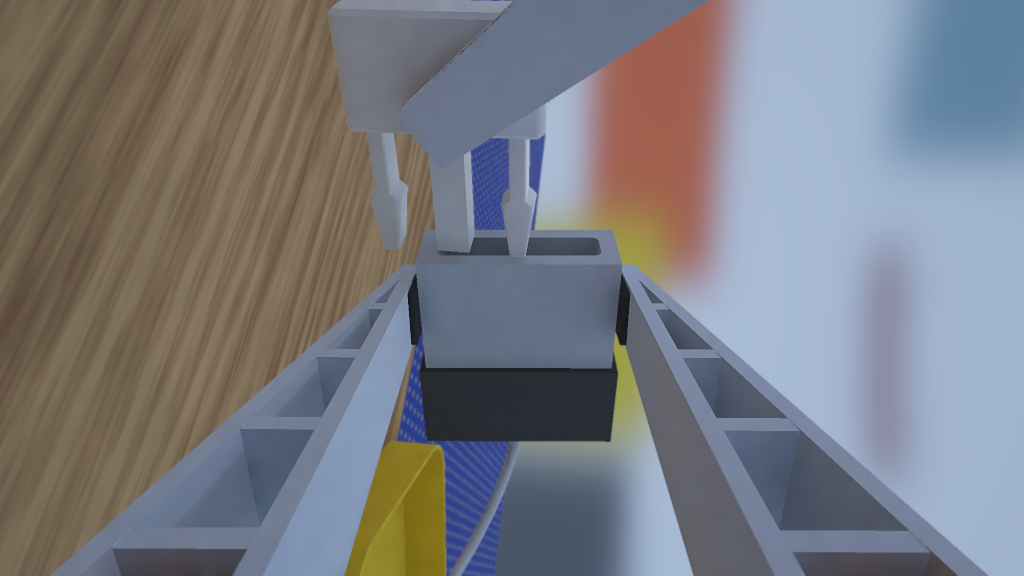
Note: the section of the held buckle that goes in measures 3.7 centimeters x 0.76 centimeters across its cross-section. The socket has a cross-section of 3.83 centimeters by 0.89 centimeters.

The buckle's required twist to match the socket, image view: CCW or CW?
CCW
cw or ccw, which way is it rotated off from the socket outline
cw
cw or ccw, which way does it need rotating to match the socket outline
ccw
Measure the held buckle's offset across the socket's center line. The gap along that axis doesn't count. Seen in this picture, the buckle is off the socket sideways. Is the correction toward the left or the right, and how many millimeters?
Toward the right, 14.6 mm
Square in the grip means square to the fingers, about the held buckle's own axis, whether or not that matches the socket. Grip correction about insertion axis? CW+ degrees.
-6°
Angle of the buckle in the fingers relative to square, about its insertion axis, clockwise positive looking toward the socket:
+6°
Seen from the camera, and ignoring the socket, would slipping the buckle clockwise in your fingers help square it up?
No
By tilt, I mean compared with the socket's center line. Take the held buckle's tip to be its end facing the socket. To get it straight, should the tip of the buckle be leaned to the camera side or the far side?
Lean it 5° to the camera side.
